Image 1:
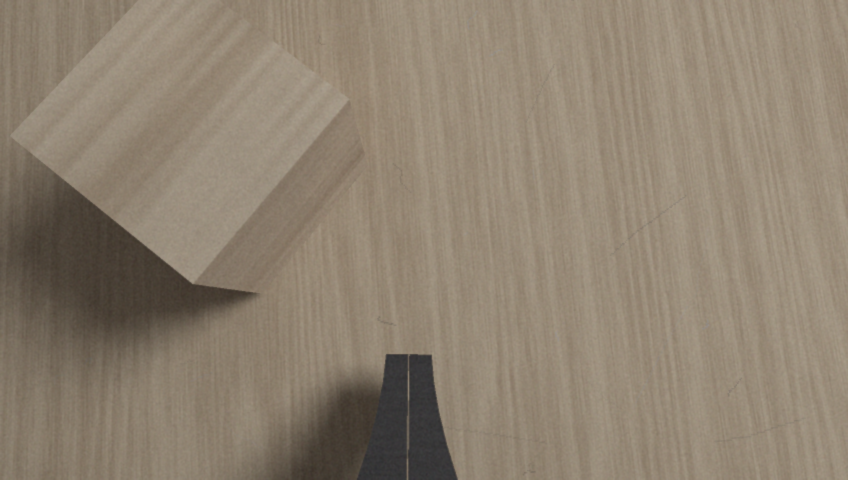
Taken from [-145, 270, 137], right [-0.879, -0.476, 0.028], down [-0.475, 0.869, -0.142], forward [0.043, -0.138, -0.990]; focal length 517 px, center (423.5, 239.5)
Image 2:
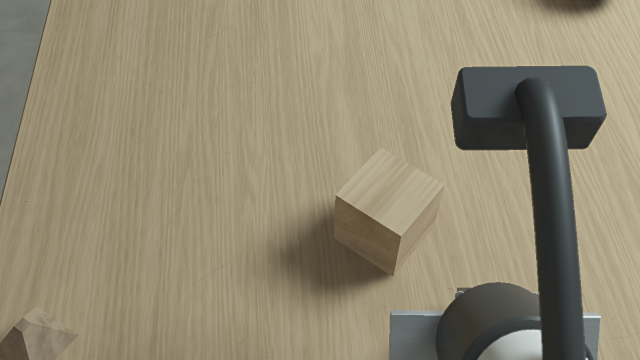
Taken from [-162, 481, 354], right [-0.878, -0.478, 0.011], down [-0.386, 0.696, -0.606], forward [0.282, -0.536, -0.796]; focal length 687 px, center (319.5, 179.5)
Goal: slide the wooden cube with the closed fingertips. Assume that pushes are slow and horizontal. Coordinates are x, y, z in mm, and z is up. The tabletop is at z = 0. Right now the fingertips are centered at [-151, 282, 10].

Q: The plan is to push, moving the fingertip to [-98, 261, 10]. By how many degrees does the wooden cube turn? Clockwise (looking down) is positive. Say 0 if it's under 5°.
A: 0

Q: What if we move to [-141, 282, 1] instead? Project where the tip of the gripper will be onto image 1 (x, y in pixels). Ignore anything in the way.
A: [373, 346]

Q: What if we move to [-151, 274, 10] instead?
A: [425, 338]
